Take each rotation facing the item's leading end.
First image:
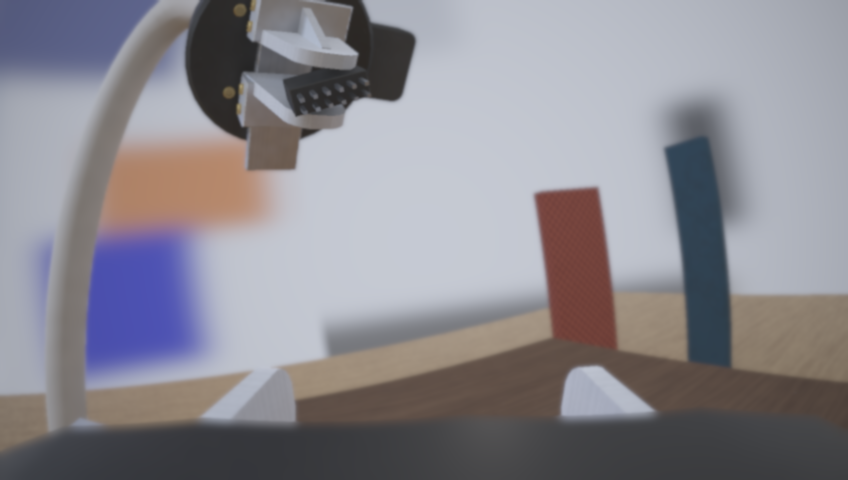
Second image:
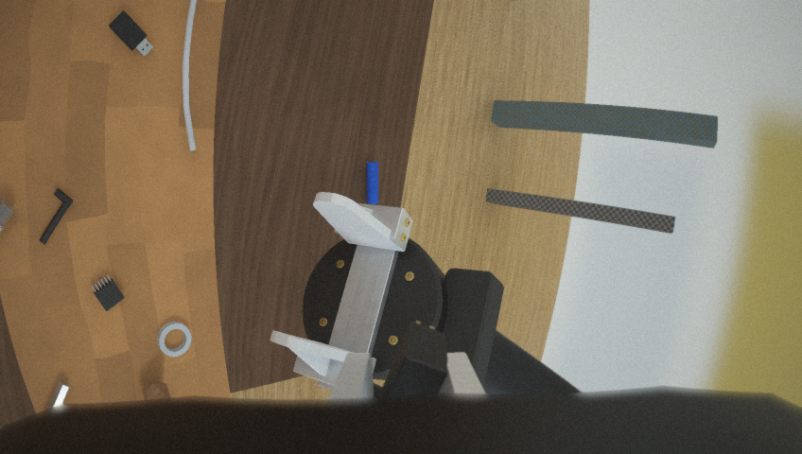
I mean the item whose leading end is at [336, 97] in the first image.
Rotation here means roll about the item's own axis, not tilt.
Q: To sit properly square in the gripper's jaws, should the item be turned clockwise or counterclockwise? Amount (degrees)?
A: Clockwise, 21°
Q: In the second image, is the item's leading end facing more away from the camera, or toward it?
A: Away
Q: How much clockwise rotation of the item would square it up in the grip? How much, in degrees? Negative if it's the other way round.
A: 21
